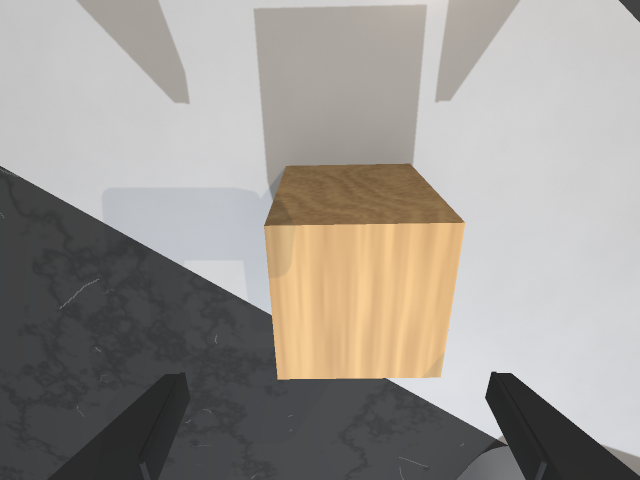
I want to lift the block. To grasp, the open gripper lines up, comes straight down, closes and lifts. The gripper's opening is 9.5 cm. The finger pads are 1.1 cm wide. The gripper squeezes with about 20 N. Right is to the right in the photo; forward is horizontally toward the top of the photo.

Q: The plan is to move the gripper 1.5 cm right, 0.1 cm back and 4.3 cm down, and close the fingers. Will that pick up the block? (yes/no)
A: yes
